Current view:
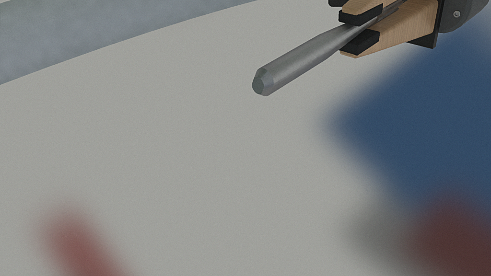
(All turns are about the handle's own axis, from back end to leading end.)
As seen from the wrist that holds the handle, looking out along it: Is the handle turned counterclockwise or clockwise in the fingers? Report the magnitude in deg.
24° counterclockwise
